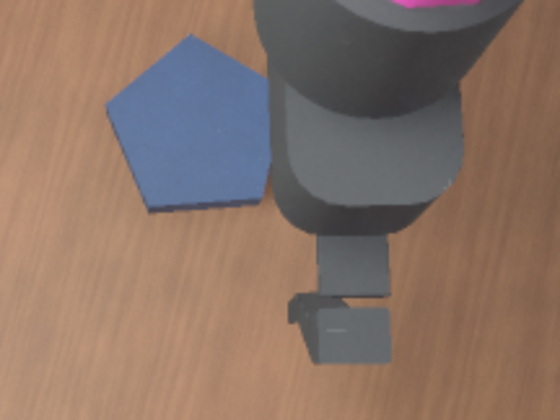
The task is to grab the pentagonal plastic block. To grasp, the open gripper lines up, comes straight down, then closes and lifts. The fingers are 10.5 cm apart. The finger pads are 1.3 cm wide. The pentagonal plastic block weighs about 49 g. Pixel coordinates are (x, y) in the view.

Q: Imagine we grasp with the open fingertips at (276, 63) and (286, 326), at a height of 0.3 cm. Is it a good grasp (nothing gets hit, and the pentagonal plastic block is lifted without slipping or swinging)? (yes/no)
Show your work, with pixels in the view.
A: Way in: clear.
The fingers overlap it by 1.3 cm from their tips.
They only catch its edge, so the first finger pushes it aside.
Answer: no
